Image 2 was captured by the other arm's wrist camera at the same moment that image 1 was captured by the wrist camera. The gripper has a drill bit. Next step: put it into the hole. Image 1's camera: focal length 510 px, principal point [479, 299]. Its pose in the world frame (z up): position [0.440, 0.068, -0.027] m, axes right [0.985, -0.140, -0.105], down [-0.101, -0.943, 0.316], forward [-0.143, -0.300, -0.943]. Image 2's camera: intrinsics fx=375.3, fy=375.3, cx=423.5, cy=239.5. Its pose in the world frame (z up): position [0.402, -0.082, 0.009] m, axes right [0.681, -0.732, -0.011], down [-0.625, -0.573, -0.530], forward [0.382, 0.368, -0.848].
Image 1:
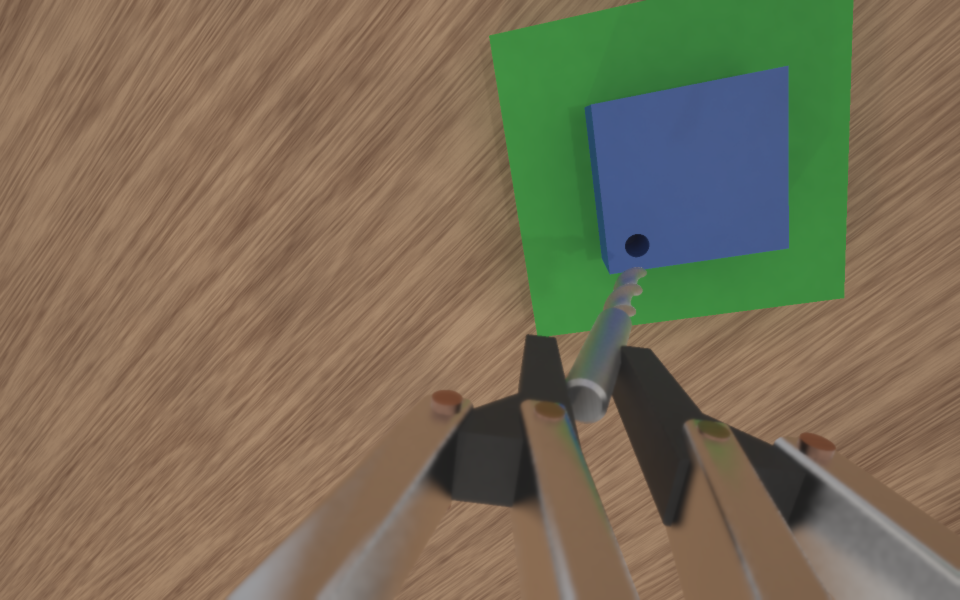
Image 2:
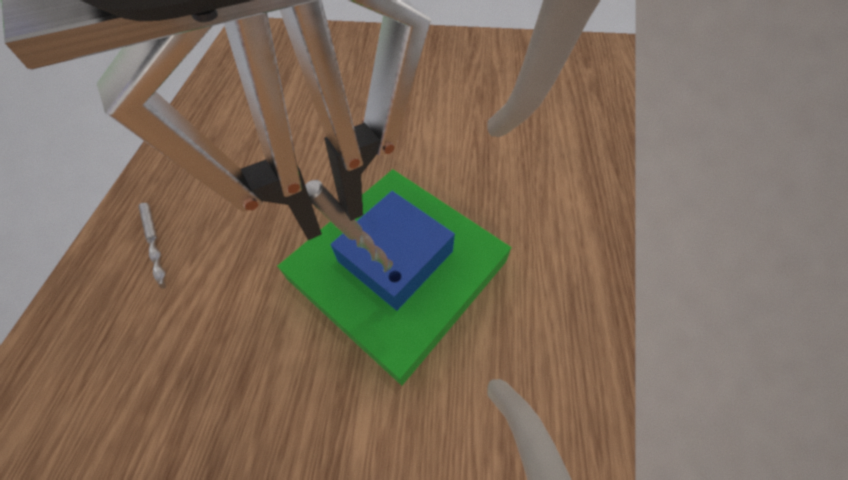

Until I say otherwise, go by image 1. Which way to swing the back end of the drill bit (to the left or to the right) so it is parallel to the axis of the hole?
right
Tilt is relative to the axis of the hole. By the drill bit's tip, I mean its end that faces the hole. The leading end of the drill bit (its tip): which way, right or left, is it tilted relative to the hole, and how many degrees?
Right, 15.2°
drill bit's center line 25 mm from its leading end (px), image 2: [375, 253]
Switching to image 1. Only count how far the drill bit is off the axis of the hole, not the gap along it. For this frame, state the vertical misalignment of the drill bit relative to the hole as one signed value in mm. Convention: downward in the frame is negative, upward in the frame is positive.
-4 mm
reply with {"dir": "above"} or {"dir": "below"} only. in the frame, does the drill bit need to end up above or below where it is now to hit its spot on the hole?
{"dir": "above"}
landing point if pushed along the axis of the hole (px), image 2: [391, 285]
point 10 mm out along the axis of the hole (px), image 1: [642, 251]
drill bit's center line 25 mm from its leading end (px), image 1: [626, 292]
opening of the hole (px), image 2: [394, 276]
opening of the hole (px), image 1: [637, 245]
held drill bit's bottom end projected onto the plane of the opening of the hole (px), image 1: [621, 255]
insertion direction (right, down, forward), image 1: [0.11, -0.32, 0.94]
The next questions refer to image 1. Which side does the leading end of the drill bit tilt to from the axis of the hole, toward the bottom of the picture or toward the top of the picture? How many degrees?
down, 1.2°
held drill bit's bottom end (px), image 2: [388, 266]
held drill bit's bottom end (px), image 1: [634, 273]
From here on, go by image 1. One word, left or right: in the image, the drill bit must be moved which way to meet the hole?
right
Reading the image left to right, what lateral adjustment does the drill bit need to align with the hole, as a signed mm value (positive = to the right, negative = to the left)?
+6 mm
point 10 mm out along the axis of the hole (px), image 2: [393, 270]
